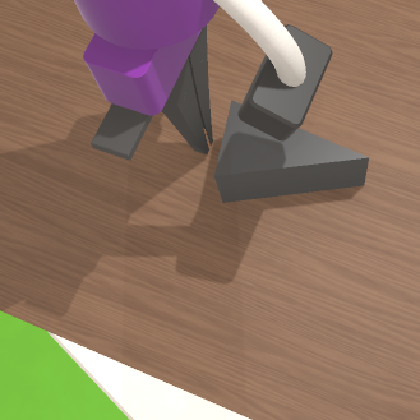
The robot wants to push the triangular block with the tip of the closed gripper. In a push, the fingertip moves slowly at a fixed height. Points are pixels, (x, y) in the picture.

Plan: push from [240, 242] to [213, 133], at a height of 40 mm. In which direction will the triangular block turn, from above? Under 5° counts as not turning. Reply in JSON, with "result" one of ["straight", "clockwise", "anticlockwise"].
{"result": "clockwise"}
